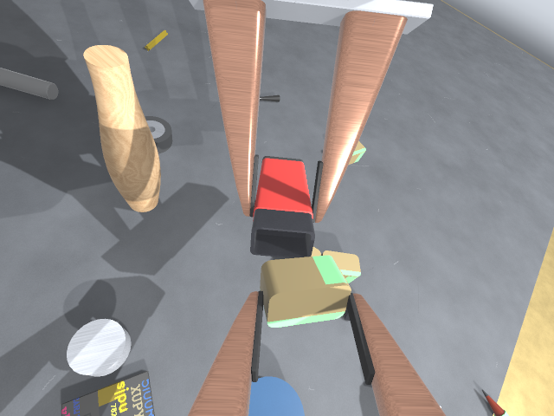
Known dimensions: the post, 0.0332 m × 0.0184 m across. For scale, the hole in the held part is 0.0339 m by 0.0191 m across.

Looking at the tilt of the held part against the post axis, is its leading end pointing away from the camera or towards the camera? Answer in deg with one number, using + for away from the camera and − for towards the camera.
-2
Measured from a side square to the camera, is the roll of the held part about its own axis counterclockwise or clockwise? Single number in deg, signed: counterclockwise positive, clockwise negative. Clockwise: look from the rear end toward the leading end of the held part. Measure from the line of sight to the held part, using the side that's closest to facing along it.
-22
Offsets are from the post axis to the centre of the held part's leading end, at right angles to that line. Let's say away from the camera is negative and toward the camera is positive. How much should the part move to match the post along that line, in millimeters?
+8.6 mm
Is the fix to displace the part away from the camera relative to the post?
No
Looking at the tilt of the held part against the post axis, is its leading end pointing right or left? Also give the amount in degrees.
Left, 13°
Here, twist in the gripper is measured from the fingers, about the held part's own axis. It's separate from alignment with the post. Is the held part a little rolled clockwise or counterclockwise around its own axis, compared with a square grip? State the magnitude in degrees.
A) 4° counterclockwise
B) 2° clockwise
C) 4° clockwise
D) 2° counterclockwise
C
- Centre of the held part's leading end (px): (296,274)
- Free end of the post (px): (282,243)
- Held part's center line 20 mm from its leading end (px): (309,306)
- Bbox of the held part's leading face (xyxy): [259, 254, 335, 294]
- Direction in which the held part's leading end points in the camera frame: [-0.21, -0.51, 0.83]
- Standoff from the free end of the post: 13.8 mm
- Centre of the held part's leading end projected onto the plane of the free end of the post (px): (295,256)
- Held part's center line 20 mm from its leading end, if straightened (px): (298,306)
